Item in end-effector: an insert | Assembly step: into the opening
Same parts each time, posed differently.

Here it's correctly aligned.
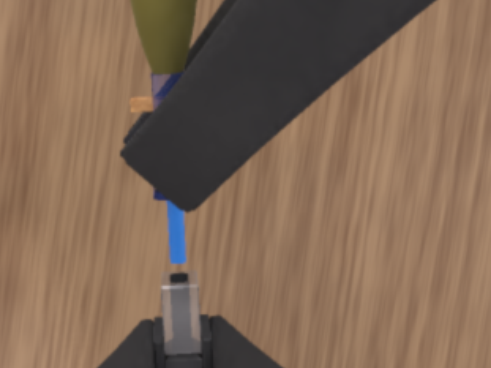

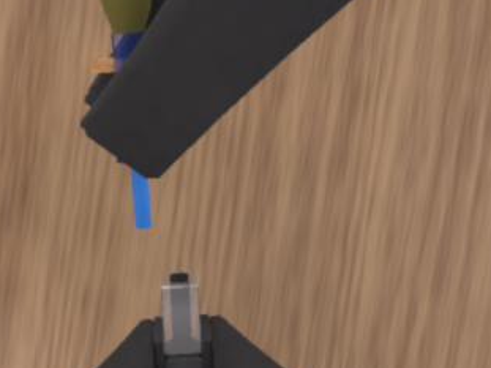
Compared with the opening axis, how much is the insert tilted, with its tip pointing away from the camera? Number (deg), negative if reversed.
0

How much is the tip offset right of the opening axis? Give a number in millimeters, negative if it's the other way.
-6

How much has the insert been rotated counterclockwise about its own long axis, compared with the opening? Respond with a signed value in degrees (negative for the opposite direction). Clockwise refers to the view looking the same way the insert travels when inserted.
1

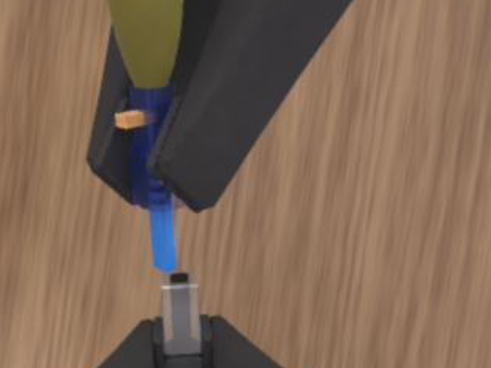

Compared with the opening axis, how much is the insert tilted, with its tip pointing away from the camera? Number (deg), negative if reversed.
3

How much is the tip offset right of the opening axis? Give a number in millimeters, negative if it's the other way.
-3

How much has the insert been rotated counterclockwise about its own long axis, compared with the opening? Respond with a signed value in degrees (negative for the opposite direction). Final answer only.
32

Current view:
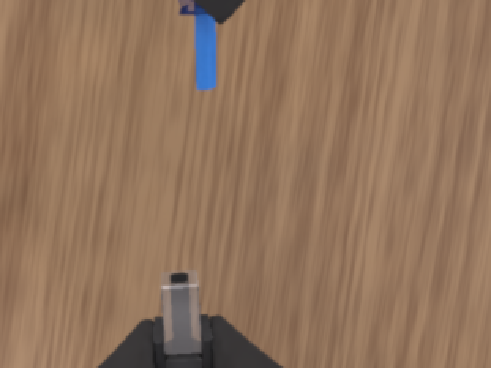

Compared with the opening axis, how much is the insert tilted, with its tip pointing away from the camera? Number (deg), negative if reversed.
2

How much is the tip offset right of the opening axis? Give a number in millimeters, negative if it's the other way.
7

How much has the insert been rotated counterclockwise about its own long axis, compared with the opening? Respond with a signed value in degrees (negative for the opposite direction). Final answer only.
-16
